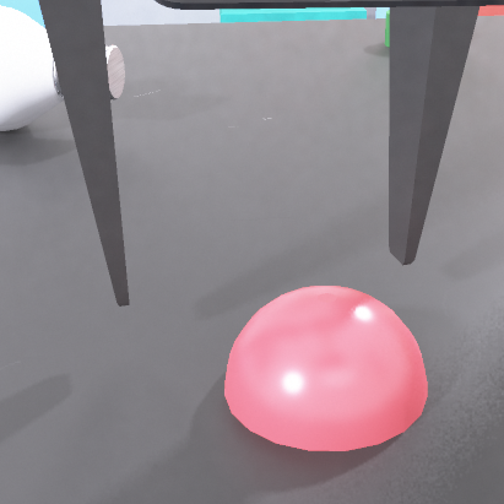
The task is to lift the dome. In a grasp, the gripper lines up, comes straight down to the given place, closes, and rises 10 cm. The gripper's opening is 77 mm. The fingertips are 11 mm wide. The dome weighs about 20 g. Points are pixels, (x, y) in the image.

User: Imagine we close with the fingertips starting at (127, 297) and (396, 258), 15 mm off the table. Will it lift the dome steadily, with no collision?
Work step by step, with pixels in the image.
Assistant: Way in: clear.
Between the pads: nothing. They close 8 mm to the side of it.
Answer: No
